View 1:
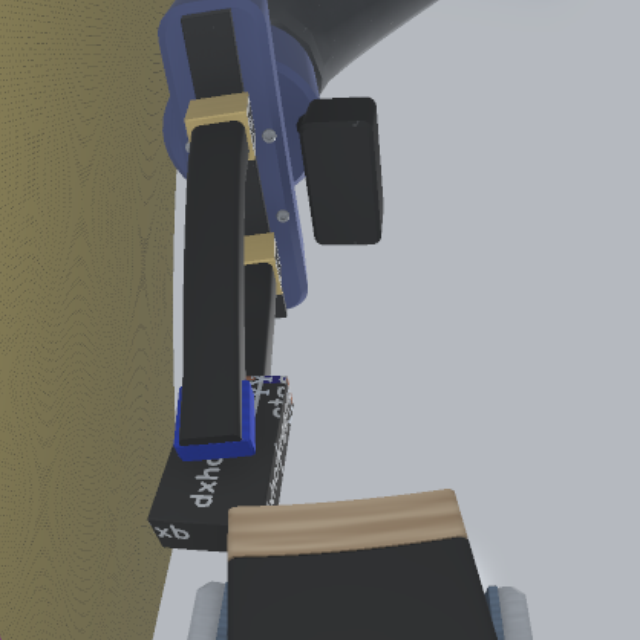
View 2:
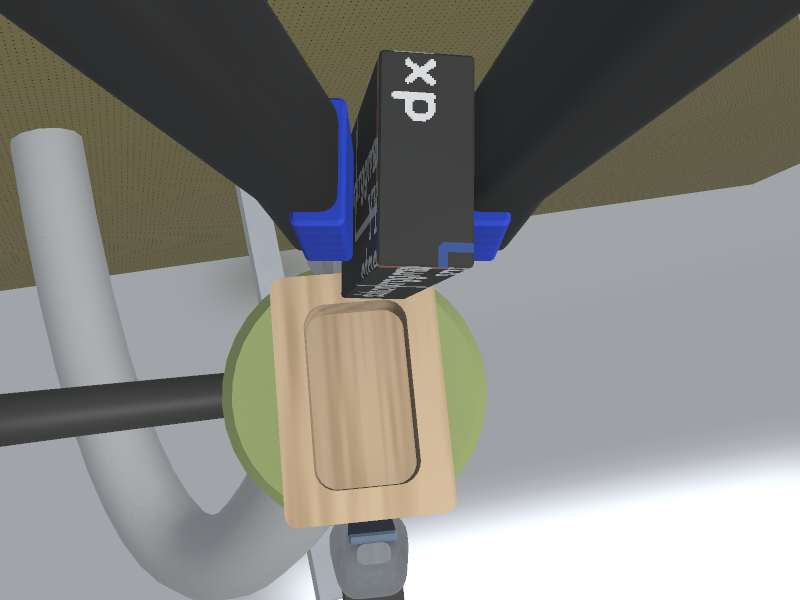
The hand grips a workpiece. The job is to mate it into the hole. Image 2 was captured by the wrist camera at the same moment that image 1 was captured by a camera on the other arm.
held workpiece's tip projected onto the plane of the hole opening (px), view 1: (208, 553)
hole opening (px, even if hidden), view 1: (343, 537)
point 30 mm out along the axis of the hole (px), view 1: (328, 415)
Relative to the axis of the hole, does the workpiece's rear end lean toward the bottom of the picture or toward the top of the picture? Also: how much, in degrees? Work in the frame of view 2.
down, 7.5°
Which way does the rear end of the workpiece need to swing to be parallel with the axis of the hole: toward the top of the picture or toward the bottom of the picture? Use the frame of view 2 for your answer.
up
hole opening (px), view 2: (361, 392)
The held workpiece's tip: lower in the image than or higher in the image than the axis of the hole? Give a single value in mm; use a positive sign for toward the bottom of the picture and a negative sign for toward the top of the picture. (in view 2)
-25.0
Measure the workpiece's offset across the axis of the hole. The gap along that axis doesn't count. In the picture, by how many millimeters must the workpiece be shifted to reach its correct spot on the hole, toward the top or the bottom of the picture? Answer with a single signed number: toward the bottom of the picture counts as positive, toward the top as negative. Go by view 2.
+25.0 mm
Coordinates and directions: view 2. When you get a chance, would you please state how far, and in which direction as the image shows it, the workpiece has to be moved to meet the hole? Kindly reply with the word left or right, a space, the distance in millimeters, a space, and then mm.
left 1.7 mm
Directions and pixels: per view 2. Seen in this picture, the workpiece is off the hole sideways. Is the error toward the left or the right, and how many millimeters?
Toward the right, 1.7 mm
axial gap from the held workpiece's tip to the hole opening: 3.5 mm
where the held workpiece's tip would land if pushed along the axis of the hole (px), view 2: (374, 233)
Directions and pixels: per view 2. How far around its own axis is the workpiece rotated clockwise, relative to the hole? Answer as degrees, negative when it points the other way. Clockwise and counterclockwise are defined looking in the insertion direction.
5.4
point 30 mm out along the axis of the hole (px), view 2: (364, 367)
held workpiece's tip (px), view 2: (374, 226)
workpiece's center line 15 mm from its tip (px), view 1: (223, 479)
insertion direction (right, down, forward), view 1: [0.13, 0.44, -0.89]
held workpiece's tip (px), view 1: (208, 538)
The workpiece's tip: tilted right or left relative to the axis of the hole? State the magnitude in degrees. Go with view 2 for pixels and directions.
left, 5.5°
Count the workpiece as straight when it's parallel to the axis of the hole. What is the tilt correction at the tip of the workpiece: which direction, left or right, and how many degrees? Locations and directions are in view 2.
Right, 5.5°
